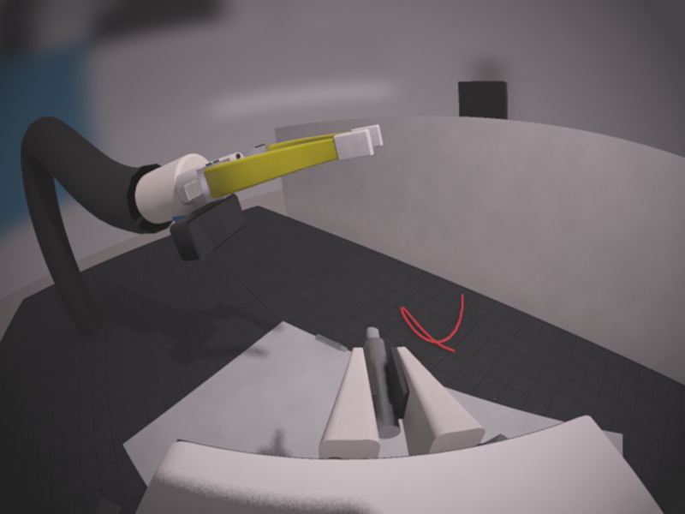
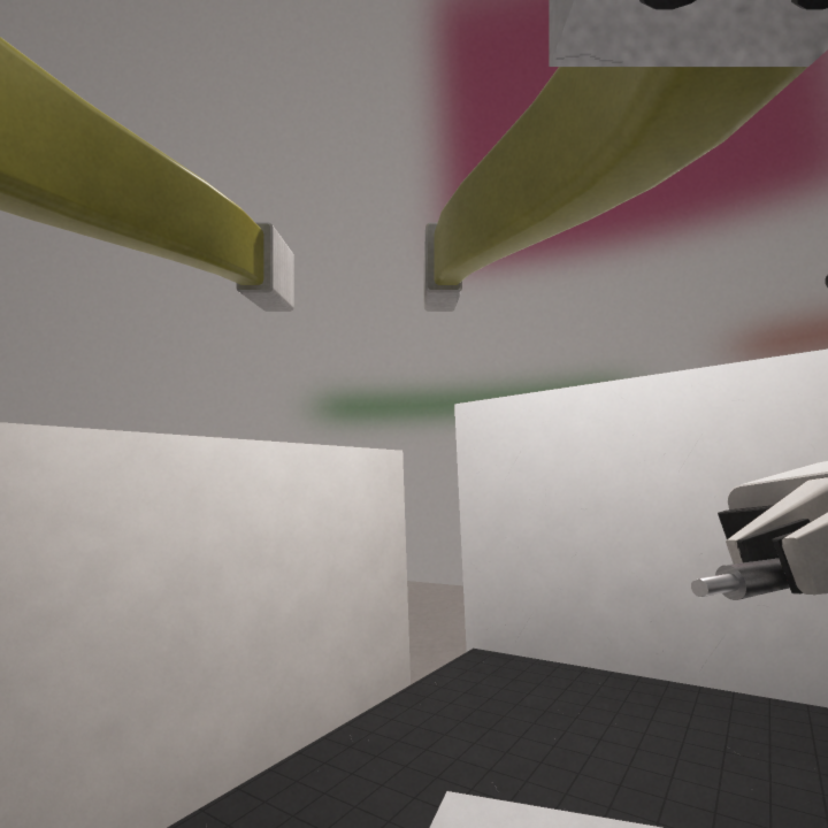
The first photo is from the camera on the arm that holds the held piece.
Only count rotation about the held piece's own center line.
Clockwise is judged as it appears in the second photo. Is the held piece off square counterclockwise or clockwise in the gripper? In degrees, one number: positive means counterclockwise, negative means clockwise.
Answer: 16
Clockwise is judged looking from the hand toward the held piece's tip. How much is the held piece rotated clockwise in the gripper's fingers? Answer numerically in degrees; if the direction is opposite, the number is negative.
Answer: 16
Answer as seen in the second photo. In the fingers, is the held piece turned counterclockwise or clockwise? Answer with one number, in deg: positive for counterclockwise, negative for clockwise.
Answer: 16
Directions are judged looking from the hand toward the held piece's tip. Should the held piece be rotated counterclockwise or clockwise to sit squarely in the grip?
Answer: Counterclockwise
